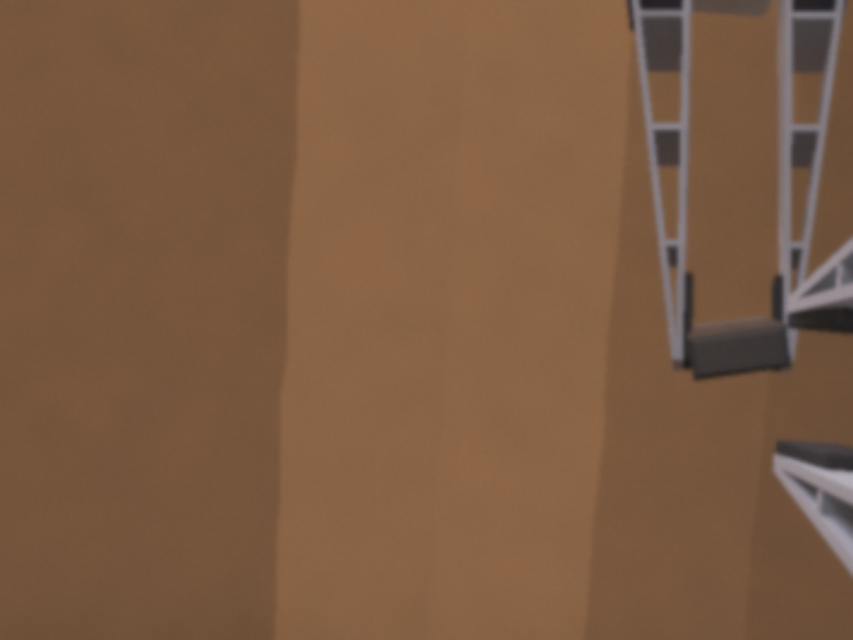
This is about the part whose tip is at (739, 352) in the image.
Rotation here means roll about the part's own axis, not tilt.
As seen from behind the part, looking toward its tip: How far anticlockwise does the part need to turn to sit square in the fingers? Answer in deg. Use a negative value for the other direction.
9.0
